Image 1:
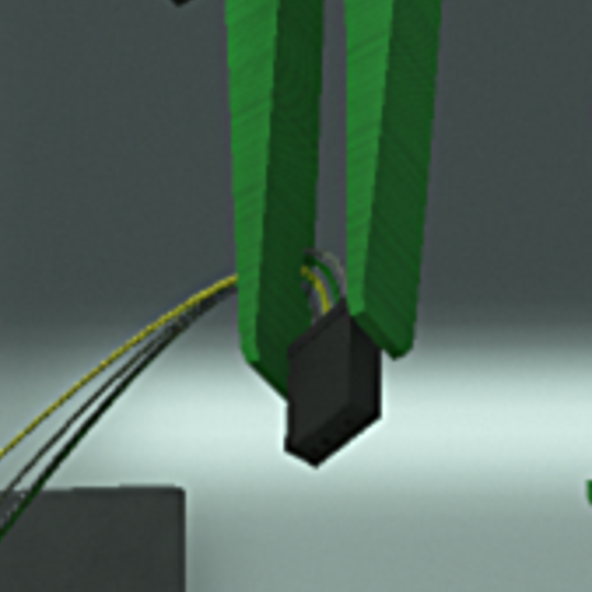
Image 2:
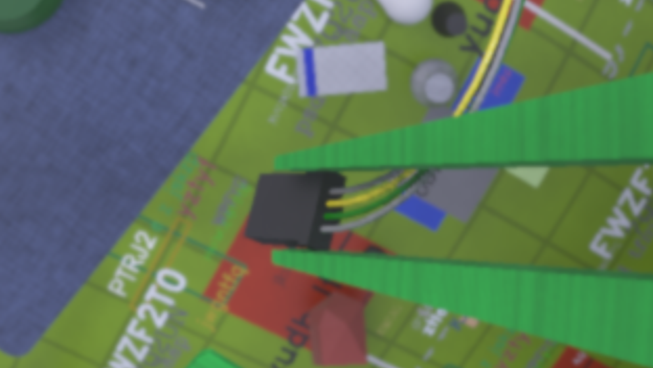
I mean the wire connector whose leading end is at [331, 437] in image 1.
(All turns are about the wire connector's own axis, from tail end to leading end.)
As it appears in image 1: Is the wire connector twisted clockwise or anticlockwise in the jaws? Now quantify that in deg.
17° anticlockwise
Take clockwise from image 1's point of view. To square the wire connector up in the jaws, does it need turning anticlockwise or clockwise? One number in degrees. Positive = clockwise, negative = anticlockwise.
17
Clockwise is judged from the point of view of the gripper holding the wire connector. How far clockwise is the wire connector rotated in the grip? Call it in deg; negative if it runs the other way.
17
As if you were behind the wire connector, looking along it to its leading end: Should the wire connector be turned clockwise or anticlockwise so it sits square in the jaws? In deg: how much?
17° anticlockwise
